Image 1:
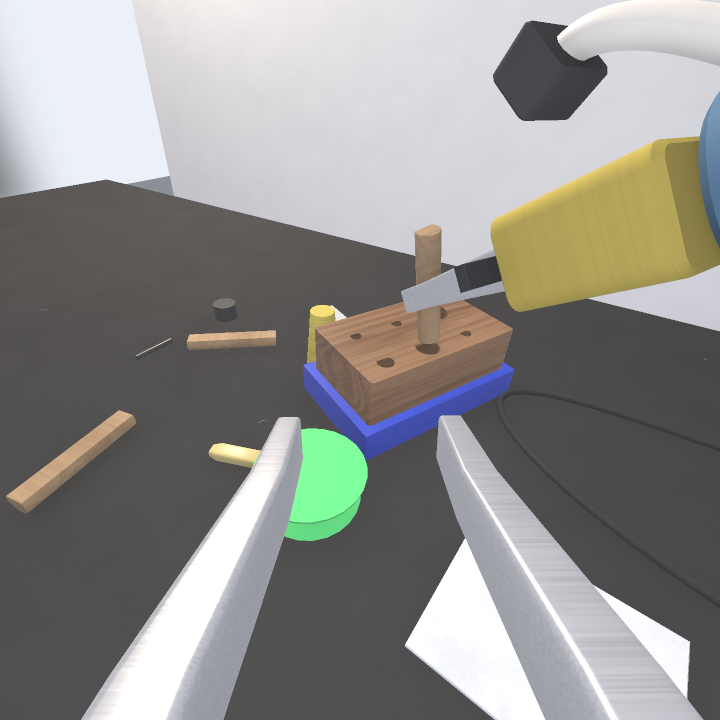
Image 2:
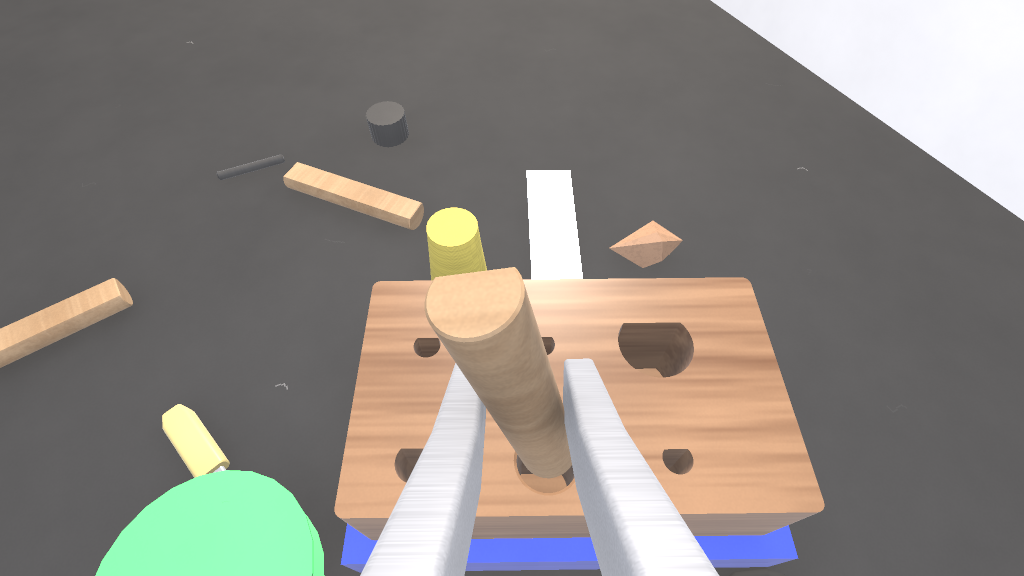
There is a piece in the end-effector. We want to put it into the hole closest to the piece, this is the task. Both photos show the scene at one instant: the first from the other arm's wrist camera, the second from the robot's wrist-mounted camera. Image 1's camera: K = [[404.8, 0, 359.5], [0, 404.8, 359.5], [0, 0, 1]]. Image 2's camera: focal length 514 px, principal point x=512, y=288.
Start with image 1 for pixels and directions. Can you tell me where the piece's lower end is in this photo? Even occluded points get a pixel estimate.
x=428, y=337

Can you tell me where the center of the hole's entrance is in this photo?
x=428, y=346

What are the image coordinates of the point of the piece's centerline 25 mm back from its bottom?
x=428, y=310

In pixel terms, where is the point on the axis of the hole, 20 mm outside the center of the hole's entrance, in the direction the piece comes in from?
x=431, y=324

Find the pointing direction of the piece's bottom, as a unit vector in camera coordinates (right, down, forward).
[0.12, 0.73, 0.67]

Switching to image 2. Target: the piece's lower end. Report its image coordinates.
x=548, y=449

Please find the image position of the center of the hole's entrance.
x=547, y=460

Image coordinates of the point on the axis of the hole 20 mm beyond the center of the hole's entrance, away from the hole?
x=551, y=439

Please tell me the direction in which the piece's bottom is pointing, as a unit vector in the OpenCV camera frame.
[0.20, 0.54, 0.82]

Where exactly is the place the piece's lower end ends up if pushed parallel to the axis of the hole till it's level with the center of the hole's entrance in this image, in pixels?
x=546, y=457

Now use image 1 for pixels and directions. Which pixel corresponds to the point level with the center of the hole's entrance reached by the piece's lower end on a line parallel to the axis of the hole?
x=427, y=346

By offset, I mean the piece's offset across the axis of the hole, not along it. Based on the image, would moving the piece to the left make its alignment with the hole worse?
Yes

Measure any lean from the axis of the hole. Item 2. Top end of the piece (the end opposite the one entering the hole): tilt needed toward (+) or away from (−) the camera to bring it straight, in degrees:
-9°

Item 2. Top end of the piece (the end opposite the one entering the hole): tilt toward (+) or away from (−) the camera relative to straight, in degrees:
9°
